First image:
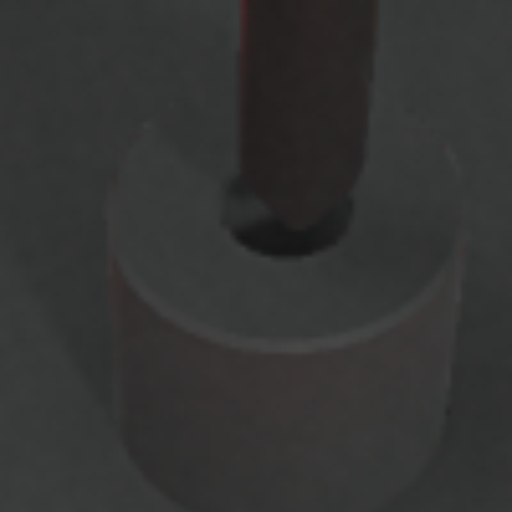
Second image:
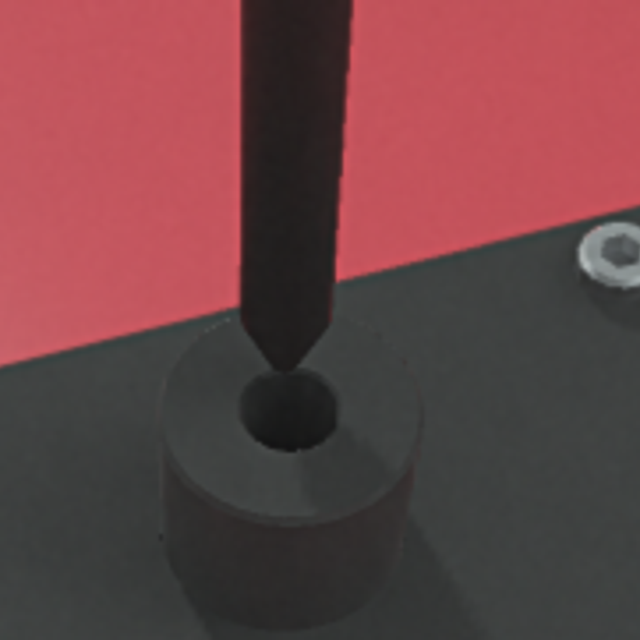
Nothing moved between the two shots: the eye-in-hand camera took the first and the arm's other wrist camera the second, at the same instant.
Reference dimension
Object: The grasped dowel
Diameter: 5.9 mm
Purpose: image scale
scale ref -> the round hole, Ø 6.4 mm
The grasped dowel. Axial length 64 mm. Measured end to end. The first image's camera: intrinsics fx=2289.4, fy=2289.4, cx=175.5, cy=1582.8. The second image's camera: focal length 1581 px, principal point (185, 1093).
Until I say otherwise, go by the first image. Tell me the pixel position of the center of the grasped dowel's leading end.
(298, 212)
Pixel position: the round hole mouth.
(287, 203)
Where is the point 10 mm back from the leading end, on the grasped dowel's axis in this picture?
(308, 35)
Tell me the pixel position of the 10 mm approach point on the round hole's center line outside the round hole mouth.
(294, 3)
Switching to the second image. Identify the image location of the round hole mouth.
(290, 409)
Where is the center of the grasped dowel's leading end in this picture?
(284, 361)
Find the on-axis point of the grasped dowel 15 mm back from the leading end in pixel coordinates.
(292, 135)
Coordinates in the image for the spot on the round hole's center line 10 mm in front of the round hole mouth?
(297, 288)
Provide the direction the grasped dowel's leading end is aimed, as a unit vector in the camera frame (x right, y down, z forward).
[0.03, 0.44, 0.90]
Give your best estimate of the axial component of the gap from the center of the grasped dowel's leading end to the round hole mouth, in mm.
1.6 mm
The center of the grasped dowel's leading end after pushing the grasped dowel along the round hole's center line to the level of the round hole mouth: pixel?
(283, 379)
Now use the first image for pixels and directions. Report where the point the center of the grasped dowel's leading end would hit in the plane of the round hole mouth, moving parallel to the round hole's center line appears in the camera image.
(296, 241)
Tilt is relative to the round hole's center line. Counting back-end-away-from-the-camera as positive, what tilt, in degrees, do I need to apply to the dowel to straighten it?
8 degrees
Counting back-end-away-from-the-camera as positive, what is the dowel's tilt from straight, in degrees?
-8 degrees
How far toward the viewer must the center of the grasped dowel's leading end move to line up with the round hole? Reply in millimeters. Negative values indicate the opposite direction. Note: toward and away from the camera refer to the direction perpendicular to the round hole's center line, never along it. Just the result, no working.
-2.3
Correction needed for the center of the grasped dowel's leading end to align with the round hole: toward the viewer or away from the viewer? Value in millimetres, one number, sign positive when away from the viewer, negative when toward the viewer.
2.3
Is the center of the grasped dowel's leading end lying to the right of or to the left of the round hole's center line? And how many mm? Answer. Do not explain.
right, 0.5 mm
